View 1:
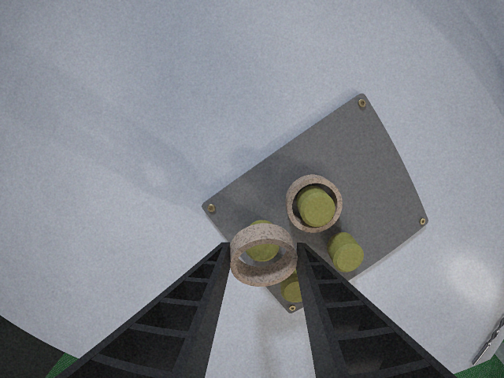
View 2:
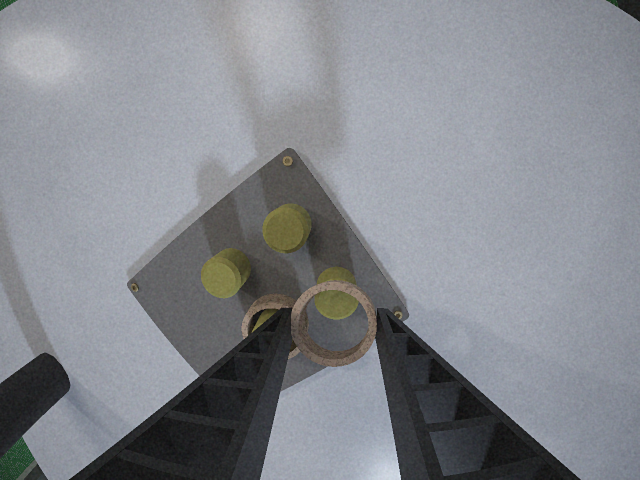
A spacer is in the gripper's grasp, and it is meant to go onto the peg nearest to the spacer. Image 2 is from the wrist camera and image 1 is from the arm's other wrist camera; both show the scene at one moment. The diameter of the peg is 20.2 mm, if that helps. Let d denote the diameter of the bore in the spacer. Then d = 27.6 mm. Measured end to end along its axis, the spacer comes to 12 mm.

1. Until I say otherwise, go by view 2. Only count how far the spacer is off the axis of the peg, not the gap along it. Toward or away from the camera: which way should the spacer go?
Toward the camera
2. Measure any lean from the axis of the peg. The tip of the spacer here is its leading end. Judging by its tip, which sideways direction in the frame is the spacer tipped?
Right
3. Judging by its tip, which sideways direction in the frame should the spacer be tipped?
Left
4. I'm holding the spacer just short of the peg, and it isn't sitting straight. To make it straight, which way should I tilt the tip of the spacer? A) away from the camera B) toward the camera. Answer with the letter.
B
